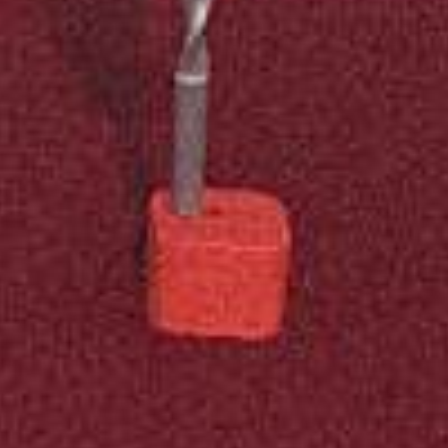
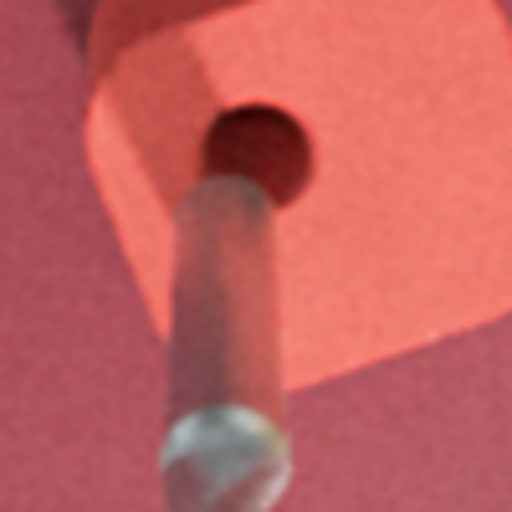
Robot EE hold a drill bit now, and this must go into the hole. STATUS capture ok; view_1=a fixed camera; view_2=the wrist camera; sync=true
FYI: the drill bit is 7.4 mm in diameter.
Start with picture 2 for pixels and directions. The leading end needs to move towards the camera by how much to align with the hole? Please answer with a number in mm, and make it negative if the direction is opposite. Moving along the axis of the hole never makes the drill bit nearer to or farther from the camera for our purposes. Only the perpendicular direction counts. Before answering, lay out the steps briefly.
Picture 2: leading end at (225, 219), hole at (256, 156)
Picture 1: leading end at (186, 213), hole at (200, 208)
Let g be the gap along the axis, d the offset away from picture 2's camera, and s the offset to the right in picture 2
s ≈ -2.7 mm
In picture 2 it looks 4.1 mm out along the axis: 0.34 g + 0.94 d + 0.02 s = 4.1
In picture 1 it looks -1.4 mm out along the axis: 0.9 g - 0.44 d - 0.06 s = -1.4
Solving: g = 0.4 mm, d = 4.3 mm
=> 4.3

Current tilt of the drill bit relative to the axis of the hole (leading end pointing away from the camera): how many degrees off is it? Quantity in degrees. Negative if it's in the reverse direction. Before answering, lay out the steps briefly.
Leading end at (225, 219)
30 mm back along its center line: (225, 425)
If it were straight, that would be at (242, 401)
The difference has a component of 22.0 px farther from the camera
At about 15.35 px/mm, that's 22.0 / 15.35 = 1.4 mm
Its rear end leans asin(1.4 / 30) = 3° that way, so its leading end points closer to the camera
=> -3

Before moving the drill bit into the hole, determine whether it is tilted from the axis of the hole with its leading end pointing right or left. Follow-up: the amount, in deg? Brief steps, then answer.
Leading end at (225, 219)
30 mm back along its center line: (225, 425)
If it were straight, that would be at (242, 401)
The difference has a component of 19.4 px left
At about 16.92 px/mm, that's 19.4 / 16.92 = 1.1 mm
Its rear end leans asin(1.1 / 30) = 2° that way, so its leading end points right
=> 2 deg right
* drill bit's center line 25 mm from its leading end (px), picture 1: (190, 115)
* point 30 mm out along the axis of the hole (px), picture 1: (212, 89)
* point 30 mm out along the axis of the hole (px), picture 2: (279, 326)
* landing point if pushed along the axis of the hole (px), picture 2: (225, 218)
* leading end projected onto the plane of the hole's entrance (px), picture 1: (186, 214)
